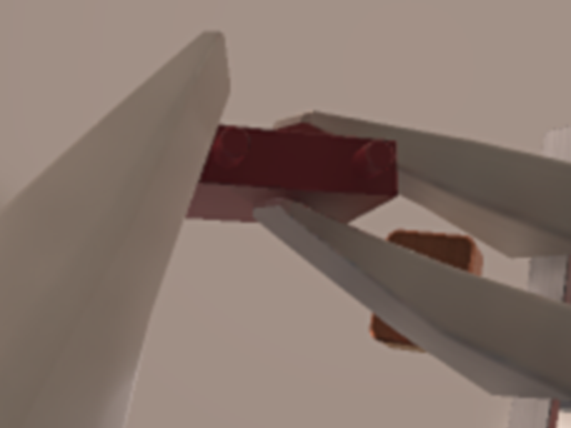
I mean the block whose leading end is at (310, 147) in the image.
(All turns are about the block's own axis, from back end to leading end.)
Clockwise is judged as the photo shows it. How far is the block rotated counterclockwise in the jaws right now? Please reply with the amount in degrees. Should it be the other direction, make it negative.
13.3

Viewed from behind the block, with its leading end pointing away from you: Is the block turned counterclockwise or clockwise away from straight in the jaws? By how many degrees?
13.3° clockwise

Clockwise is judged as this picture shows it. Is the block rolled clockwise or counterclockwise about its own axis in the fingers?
Counterclockwise

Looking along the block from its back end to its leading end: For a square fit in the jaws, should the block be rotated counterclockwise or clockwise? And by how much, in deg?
13.3° counterclockwise
